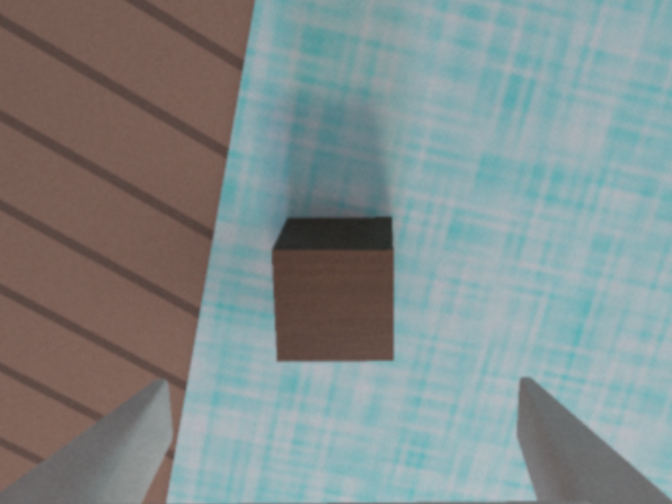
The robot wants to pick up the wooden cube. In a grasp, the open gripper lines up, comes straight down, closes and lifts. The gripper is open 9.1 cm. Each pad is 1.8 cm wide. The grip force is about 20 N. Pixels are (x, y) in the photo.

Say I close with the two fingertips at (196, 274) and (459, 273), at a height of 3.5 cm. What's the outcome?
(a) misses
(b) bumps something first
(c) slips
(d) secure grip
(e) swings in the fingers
d
